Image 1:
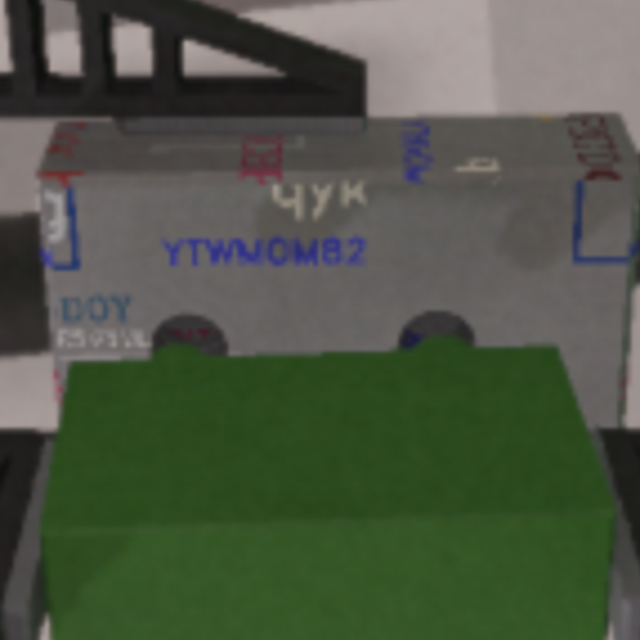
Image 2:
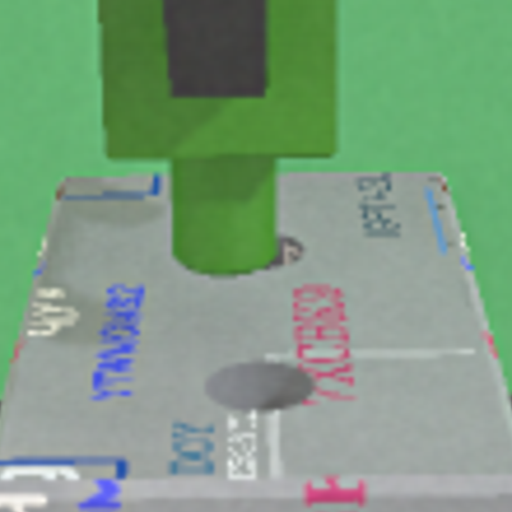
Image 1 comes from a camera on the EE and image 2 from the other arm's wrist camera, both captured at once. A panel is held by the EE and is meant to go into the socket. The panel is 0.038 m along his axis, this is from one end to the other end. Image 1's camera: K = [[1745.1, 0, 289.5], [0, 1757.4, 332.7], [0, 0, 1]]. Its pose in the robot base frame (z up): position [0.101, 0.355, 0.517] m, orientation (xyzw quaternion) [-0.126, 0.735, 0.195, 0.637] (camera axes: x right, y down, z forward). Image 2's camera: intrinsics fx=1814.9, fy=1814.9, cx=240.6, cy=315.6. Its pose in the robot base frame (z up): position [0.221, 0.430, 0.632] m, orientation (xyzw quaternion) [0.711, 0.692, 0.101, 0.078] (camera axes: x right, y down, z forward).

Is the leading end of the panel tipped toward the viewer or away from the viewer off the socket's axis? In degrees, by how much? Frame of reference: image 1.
0°
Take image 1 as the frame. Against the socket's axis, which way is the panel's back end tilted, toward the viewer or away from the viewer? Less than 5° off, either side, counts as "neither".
neither
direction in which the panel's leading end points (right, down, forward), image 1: [-0.03, -0.45, 0.89]
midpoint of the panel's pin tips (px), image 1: [310, 370]
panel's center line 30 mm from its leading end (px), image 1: [325, 545]
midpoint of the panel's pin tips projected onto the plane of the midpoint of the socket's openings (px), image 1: [311, 327]
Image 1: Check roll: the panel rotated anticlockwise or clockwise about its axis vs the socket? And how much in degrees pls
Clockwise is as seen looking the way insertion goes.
0°
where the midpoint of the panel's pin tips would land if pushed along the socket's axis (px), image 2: [228, 313]
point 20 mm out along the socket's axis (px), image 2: [255, 65]
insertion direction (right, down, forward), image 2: [0.02, 0.91, 0.42]
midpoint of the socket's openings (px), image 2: [258, 312]
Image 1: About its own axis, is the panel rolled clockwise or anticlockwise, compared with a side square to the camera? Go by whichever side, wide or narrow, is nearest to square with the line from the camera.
clockwise
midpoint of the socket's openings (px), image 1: [312, 347]
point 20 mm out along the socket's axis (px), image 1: [310, 448]
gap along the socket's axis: 0.9 cm
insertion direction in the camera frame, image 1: [0.02, -0.45, 0.89]
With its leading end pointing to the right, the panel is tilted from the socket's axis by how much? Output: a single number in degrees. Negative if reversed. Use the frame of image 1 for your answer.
-3
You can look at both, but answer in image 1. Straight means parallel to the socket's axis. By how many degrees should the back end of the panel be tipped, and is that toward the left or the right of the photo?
3°, toward the left.
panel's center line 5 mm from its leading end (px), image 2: [225, 140]
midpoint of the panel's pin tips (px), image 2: [226, 203]
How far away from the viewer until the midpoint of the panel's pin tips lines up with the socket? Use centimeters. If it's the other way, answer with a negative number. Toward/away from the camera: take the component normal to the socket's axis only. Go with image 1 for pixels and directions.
0.2
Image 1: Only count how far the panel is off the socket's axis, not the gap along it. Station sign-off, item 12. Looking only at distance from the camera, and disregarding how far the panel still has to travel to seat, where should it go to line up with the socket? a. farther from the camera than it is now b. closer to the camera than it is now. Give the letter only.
a
